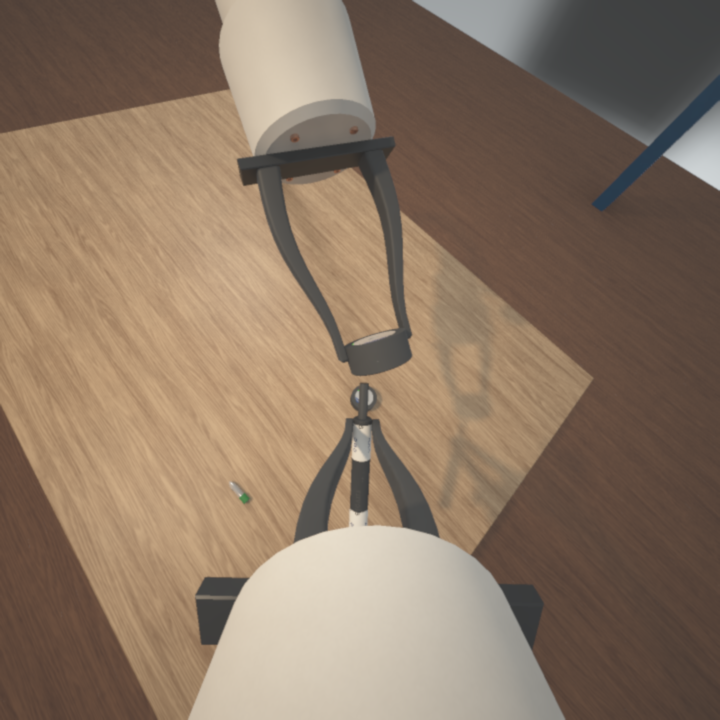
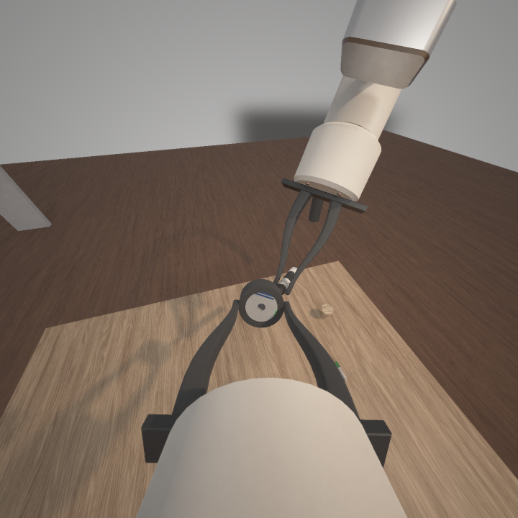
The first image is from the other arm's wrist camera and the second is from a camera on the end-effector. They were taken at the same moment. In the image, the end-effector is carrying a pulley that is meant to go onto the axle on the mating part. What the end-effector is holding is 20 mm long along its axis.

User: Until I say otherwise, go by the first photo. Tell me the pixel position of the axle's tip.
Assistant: (364, 383)

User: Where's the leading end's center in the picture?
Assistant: (381, 364)

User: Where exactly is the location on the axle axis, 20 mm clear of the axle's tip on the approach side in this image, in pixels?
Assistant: (365, 354)

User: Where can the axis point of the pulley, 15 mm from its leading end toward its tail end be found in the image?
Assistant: (375, 344)

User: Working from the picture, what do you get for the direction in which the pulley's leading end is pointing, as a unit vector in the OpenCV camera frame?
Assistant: [0.29, 0.94, 0.20]

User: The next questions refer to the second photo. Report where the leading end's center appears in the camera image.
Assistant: (261, 298)

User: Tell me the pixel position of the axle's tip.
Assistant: (275, 297)

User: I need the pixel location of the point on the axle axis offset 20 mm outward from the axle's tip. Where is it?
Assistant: (269, 304)

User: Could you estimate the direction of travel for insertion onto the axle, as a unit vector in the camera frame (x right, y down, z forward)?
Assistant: [0.34, -0.19, 0.92]

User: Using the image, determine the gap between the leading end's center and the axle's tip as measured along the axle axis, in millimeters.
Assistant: 13.5 mm

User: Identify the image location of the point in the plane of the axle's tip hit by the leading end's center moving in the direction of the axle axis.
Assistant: (265, 294)

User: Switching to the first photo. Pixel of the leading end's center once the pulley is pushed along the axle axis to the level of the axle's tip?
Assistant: (380, 383)

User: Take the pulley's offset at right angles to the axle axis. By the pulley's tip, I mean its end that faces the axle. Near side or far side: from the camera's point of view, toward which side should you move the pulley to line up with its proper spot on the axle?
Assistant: Near side

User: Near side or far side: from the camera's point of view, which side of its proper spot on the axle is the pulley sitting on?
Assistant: Far side

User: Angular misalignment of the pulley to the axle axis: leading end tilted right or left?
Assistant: Right

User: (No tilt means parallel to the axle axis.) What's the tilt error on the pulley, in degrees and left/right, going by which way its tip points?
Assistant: 19° right

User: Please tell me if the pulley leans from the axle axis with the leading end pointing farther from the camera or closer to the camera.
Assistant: Farther

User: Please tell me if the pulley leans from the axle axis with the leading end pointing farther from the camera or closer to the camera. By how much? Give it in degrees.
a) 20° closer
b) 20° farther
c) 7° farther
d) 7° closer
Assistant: c

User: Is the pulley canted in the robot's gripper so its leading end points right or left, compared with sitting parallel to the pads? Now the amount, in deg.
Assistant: 0°

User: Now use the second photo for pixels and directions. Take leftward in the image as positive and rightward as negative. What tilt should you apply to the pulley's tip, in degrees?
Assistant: -20°

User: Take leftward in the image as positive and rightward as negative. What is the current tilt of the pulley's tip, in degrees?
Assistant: 20°
